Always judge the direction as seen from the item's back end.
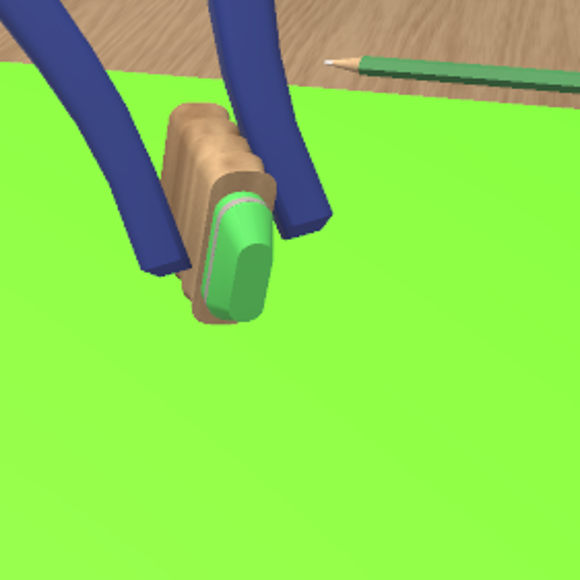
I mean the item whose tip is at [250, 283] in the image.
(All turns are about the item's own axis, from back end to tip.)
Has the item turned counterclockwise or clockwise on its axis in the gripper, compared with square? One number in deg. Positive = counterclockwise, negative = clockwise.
21
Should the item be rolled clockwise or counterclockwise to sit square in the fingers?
clockwise
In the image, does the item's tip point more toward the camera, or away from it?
toward
